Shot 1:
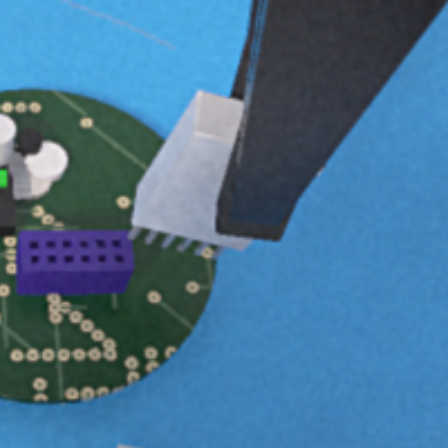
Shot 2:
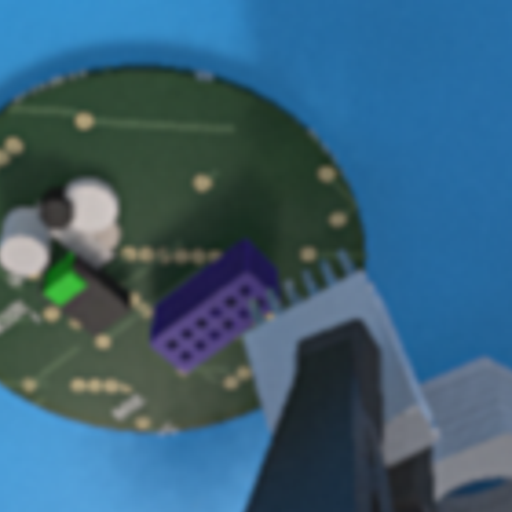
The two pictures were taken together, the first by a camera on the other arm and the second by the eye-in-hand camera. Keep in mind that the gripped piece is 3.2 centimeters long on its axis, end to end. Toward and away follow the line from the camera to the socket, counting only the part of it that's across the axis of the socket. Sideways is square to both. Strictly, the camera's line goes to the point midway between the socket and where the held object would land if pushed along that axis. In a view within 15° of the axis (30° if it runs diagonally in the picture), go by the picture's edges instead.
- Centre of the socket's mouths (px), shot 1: [76, 250]
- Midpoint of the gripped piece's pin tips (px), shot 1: [173, 239]
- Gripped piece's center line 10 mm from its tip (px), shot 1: [197, 209]
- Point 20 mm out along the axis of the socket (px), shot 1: [97, 177]
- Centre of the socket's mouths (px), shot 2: [215, 324]
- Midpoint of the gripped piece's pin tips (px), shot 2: [301, 284]
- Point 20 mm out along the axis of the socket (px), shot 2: [218, 425]
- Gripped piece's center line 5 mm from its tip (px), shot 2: [309, 308]
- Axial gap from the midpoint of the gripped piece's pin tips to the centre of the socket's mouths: 4 mm
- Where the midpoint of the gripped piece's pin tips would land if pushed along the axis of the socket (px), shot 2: [299, 266]
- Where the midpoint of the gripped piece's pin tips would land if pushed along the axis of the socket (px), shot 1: [167, 252]
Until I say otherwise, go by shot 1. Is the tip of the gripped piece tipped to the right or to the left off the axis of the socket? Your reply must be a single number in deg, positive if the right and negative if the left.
-7
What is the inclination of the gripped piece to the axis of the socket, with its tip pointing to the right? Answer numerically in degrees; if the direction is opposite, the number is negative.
-7
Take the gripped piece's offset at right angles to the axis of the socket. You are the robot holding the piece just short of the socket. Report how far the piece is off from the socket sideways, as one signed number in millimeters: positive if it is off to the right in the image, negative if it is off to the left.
+13 mm
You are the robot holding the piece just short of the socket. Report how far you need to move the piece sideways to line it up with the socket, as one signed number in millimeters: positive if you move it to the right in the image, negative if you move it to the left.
-13 mm
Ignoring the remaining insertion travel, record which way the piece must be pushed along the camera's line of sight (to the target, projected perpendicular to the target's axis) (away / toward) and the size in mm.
Toward, 5 mm
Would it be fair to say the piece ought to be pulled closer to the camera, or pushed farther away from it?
pulled
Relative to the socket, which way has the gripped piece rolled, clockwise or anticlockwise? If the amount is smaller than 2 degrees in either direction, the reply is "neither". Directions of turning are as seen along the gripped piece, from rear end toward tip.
Clockwise
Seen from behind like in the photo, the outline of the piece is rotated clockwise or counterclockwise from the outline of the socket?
clockwise
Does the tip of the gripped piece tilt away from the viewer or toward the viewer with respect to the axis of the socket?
Away
